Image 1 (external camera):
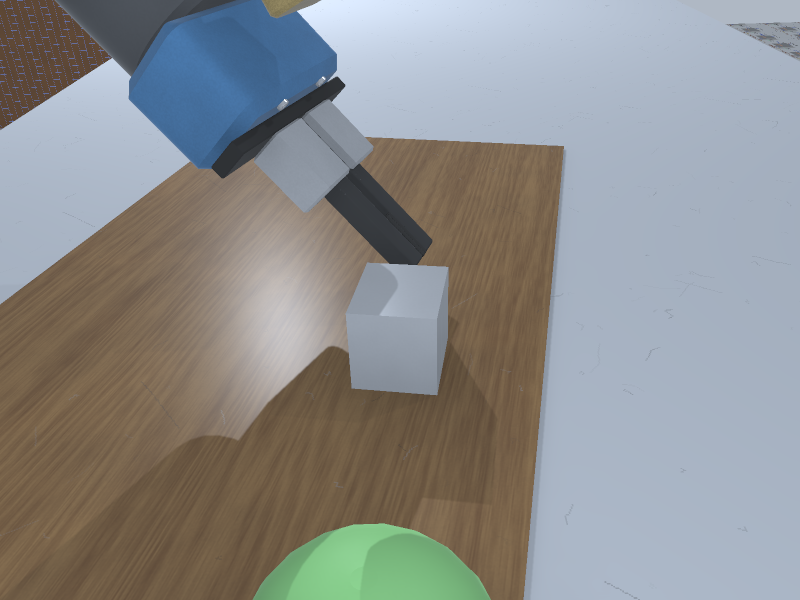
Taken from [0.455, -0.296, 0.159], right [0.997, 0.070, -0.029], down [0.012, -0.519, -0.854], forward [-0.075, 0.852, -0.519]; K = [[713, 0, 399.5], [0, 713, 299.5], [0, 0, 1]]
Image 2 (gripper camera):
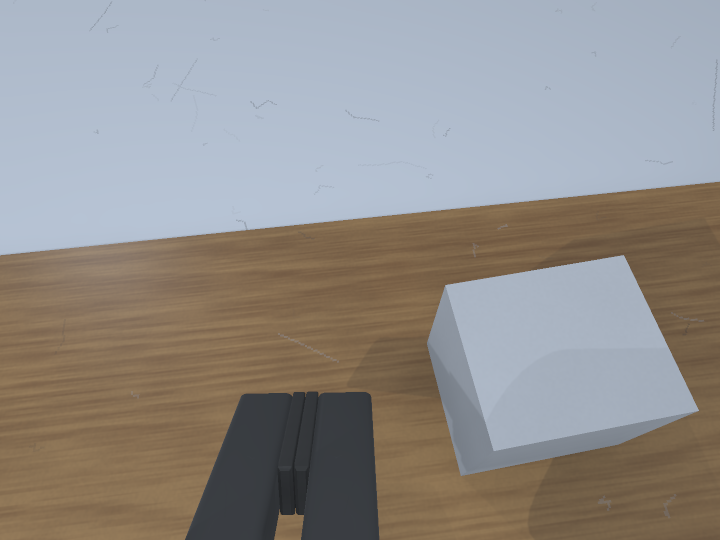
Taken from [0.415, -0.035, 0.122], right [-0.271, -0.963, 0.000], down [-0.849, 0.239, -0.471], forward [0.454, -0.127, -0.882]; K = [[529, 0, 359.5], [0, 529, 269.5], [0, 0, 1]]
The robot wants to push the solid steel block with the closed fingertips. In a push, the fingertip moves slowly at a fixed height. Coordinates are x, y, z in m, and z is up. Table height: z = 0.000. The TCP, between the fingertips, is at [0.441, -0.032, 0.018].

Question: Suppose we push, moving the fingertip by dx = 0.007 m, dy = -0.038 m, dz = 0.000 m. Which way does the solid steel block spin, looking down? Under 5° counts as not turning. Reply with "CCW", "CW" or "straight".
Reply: CW

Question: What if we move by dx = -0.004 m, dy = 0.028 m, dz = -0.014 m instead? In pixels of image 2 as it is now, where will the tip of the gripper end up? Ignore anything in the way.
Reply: [182, 480]

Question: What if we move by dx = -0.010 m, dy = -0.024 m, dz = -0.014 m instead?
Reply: [432, 441]

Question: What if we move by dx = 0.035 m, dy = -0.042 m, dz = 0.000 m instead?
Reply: [446, 216]
